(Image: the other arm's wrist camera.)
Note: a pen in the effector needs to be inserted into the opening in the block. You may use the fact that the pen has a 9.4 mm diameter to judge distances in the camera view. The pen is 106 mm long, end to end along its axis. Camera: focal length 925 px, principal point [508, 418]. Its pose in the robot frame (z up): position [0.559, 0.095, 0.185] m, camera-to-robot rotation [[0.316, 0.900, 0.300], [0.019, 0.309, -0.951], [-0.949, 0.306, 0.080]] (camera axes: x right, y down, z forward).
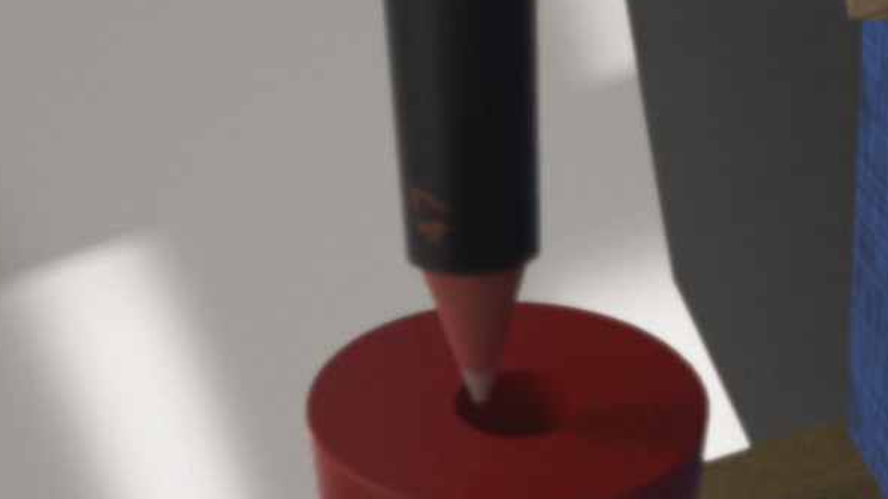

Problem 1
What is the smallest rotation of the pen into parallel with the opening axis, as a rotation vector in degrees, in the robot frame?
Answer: [1, -2, -4]
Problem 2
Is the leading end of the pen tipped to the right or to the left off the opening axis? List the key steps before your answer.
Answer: Leading end at [481, 399]
20 mm back along its center line: [466, 127]
If it were straight, that would be at [475, 132]
The difference has a component of 9.6 px to the left
At about 15.56 px/mm, that's 9.6 / 15.56 = 0.6 mm
Its rear end leans asin(0.6 / 20) = 2° that way, so its leading end points to the right
Answer: right
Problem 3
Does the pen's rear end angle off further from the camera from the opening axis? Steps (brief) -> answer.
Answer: Leading end at [481, 399]
20 mm back along its center line: [466, 127]
If it were straight, that would be at [475, 132]
The difference has a component of 5.6 px further from the camera
At about 4.45 px/mm, that's 5.6 / 4.45 = 1.3 mm
Its rear end leans asin(1.3 / 20) = 4° that way, so its leading end points nearer to the camera
Answer: yes
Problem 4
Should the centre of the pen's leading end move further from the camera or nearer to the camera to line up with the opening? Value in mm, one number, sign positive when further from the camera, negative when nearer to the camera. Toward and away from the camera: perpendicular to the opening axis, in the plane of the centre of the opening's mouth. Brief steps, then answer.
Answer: Leading end at [481, 399], opening at [517, 402]
Gap along the axis ≈ 1.6 mm
Pushed straight in, it lands at [481, 417]
Its miss has a component of 14.7 px nearer to the camera
Scale that way ≈ 6.94 px/mm
Offset = 14.7 / 6.94 = 2.1 mm
Answer: +2.1
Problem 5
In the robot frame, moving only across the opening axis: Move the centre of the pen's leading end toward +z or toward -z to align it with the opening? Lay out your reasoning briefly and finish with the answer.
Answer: Move to the right ≈ 2.8 mm, along [0.31, 0.01, -0.95]
Move further from the camera ≈ 2.1 mm, along [-0.24, -0.97, -0.09]
z: 2.8 × -0.95 + 2.1 × -0.09 = -2.8 mm
Answer: -z
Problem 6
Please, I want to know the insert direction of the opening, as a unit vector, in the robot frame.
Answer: [0.92, -0.26, 0.30]
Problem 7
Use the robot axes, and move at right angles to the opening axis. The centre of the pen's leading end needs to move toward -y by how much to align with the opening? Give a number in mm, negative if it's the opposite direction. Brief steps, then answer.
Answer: Move to the right ≈ 2.8 mm, along [0.31, 0.01, -0.95]
Move further from the camera ≈ 2.1 mm, along [-0.24, -0.97, -0.09]
y: 2.8 × 0.01 + 2.1 × -0.97 = -2.0 mm
Answer: +2.0
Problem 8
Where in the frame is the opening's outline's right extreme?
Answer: [580, 401]
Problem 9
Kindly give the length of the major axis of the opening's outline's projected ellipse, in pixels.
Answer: 127 px
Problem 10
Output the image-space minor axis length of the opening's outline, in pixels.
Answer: 67 px
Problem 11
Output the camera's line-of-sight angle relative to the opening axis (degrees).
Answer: 58 degrees
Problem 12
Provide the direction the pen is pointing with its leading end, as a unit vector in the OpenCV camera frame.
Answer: [0.03, 0.87, 0.49]
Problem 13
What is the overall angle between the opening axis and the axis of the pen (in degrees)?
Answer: 4 degrees
